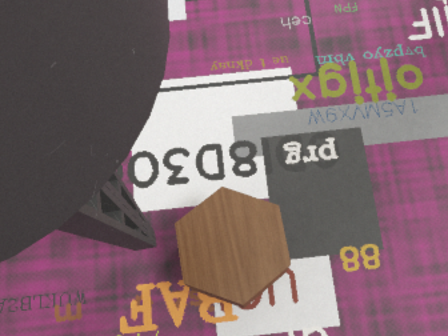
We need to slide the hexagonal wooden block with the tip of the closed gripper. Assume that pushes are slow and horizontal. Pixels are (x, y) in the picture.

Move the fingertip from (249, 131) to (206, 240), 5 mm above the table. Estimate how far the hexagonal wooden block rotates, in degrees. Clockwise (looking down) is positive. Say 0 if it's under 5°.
-34
